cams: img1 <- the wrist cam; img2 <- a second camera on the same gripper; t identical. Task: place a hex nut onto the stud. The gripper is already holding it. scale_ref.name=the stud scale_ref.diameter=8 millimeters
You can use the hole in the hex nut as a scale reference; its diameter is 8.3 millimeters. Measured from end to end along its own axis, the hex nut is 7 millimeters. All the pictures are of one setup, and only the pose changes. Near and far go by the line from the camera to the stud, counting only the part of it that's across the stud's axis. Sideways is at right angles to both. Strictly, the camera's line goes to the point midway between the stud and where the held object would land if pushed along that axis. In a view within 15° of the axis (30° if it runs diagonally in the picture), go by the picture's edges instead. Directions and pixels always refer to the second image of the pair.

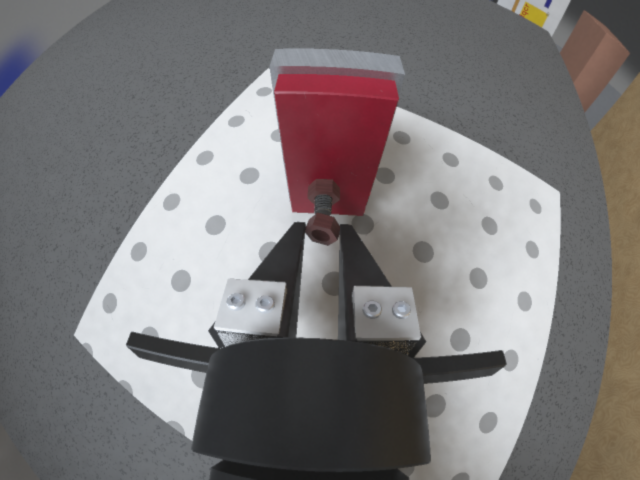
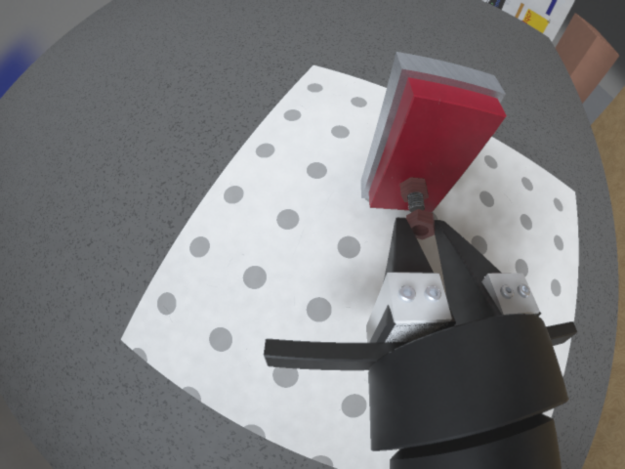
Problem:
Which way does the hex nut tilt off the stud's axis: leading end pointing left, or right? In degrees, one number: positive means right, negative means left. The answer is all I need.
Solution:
9

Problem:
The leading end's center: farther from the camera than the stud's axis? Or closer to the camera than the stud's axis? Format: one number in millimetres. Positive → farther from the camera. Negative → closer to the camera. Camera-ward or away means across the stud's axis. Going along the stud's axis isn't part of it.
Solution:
0.0

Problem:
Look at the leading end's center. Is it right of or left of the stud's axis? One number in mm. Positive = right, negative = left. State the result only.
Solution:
1.3

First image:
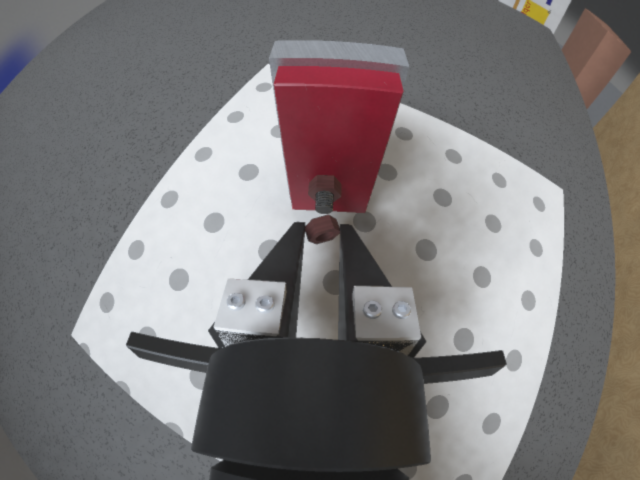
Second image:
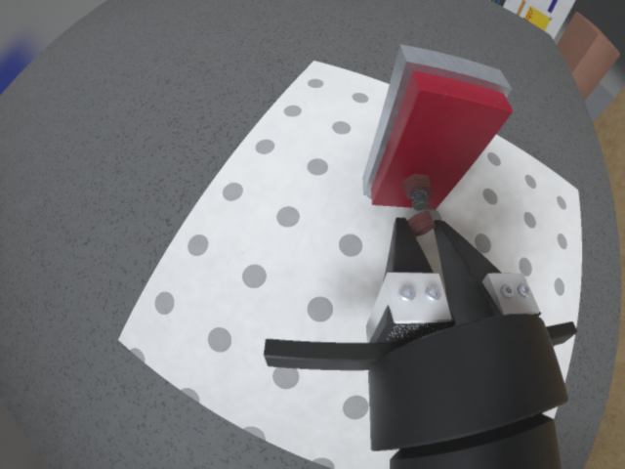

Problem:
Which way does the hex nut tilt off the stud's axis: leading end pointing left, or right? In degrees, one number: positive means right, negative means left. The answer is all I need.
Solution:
-18

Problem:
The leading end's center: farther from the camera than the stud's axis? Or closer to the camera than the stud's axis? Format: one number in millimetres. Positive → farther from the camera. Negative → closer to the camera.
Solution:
2.2

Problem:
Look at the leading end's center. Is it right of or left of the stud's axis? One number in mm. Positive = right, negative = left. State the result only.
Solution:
-2.5

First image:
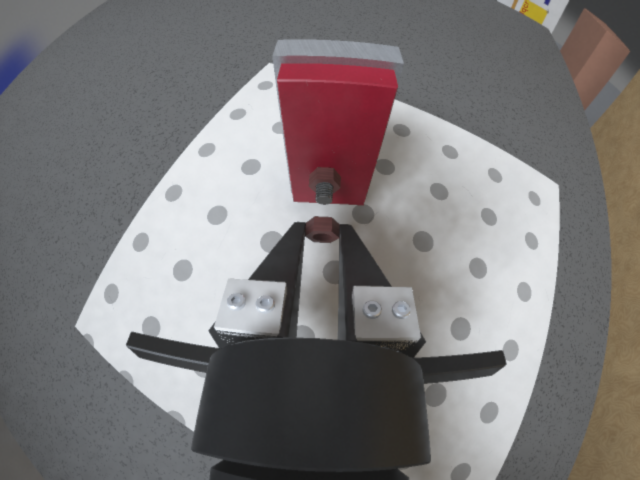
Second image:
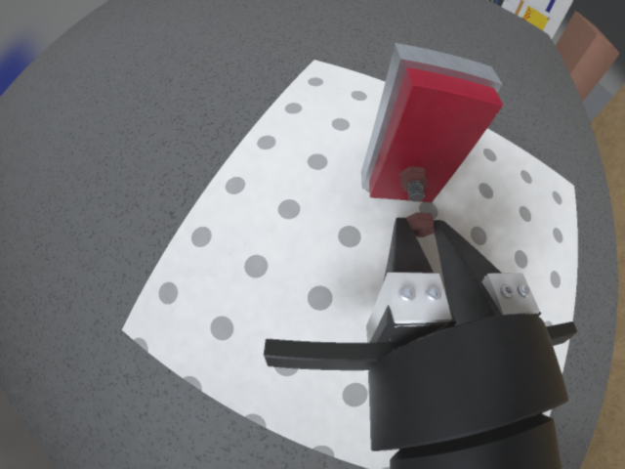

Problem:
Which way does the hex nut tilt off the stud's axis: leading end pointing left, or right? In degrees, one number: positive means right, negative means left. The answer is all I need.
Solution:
0

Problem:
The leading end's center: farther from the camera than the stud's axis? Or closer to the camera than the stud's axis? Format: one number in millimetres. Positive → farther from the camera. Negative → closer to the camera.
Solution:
0.0

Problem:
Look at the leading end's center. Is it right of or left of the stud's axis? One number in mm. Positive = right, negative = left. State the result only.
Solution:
0.0

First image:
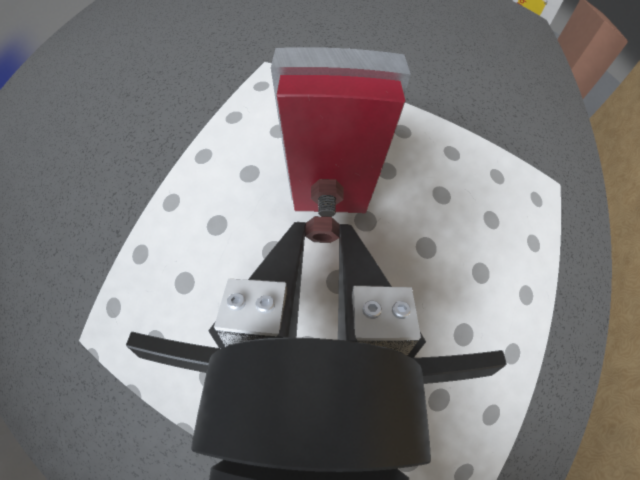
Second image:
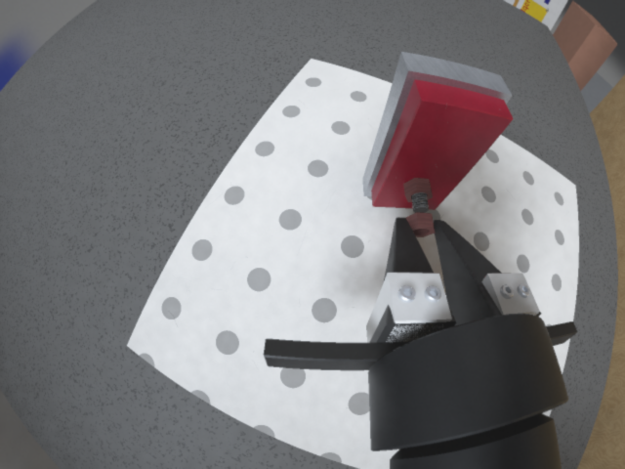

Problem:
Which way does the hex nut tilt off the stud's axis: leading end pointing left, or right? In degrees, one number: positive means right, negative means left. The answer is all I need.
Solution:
0

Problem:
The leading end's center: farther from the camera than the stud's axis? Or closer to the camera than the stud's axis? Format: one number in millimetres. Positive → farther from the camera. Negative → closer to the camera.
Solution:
-0.9

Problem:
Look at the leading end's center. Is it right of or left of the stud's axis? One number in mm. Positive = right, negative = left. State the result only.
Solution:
-1.5

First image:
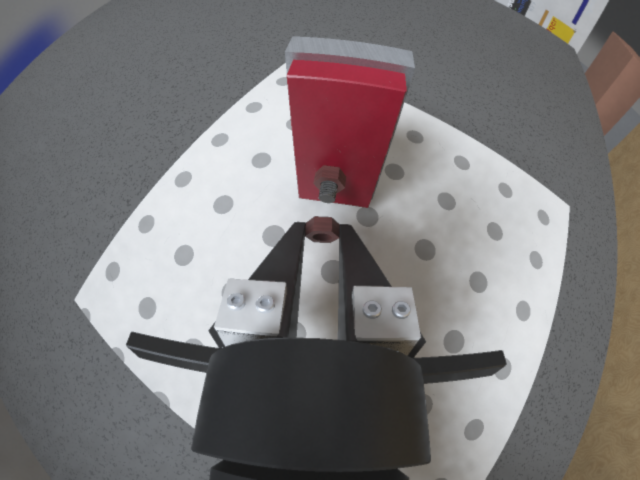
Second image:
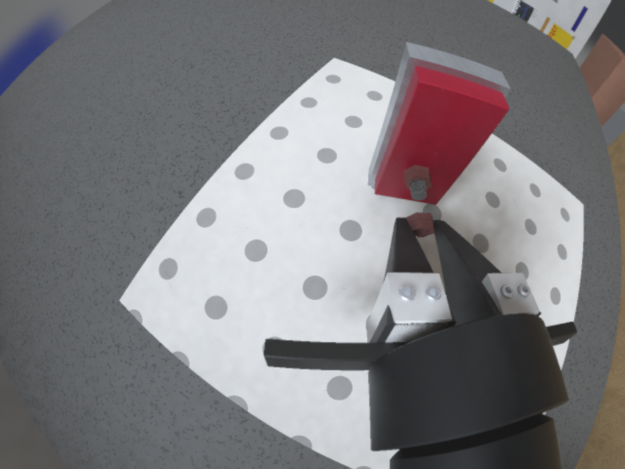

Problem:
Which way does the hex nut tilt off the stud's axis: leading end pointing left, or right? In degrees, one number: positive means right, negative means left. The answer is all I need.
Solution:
-5

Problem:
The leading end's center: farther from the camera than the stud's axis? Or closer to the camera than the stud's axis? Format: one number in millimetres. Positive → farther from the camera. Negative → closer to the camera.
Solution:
0.0

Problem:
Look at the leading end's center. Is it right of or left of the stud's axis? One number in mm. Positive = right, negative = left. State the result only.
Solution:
-0.1

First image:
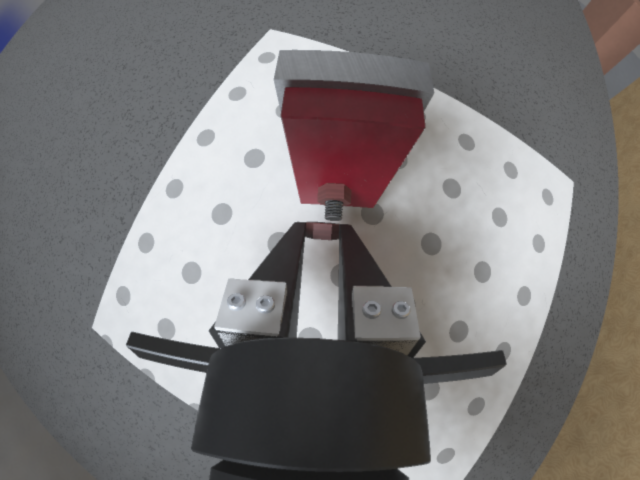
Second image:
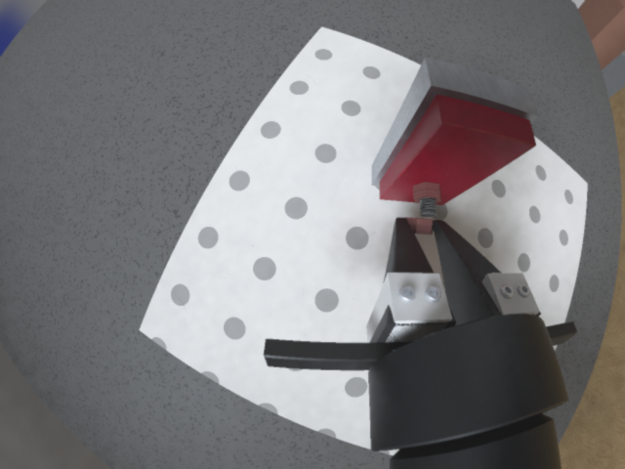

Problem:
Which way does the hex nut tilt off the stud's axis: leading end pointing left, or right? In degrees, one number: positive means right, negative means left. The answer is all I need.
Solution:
6

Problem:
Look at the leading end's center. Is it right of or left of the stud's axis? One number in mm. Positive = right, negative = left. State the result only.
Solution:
-4.1
